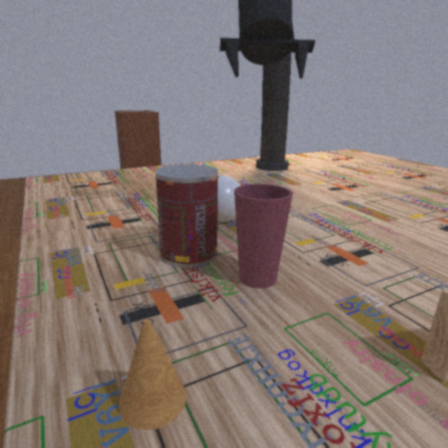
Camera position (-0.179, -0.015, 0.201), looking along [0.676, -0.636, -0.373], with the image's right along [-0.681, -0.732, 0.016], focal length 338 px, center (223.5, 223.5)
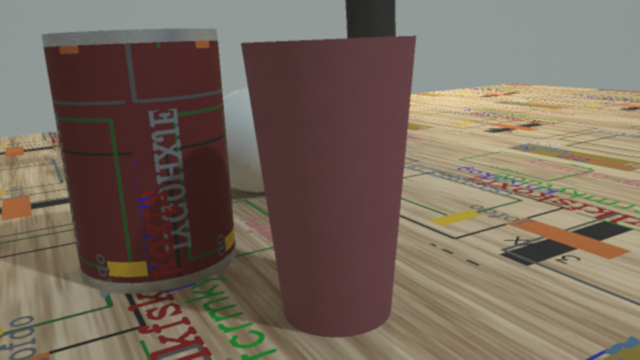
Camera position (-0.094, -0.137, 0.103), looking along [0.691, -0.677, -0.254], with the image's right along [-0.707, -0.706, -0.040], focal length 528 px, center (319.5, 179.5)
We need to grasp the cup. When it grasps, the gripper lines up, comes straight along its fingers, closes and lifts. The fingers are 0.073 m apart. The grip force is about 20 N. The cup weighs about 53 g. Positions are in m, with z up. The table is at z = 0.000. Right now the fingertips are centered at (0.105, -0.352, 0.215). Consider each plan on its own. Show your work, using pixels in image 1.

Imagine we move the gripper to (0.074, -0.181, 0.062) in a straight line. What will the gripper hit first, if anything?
Path of the gripper's tip: (269, 76) to (169, 241)
Height above the table: 0.215 m to 0.062 m
After 0.167 m, a finger hits the cup at (237, 189).
Answer: The cup

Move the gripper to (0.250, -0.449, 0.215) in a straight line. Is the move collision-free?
Path of the gripper's tip: (269, 76) to (239, 79)
Height above the table: 0.215 m to 0.215 m
Nothing is in the way.
Answer: Yes

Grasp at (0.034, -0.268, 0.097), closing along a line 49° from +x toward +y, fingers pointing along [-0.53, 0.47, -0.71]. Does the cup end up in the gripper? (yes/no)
Open fingertips: (226, 198) and (297, 199)
Their height above the table: 0.097 m
Way in: clear.
The fingers overlap it by 0.011 m from their tips.
Width at the pads: 0.058 m
Once gripped, the pads press on it head-on.
Weight: about 53 g
Center of mass: (260, 237)
The pads can hold that.
Answer: yes

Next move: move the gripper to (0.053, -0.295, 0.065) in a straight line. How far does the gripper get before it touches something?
Path of the gripper's tip: (269, 76) to (263, 217)
Height above the table: 0.215 m to 0.065 m
After 0.150 m, the body of the gripper hits the can at (216, 168).
Answer: About 0.150 m
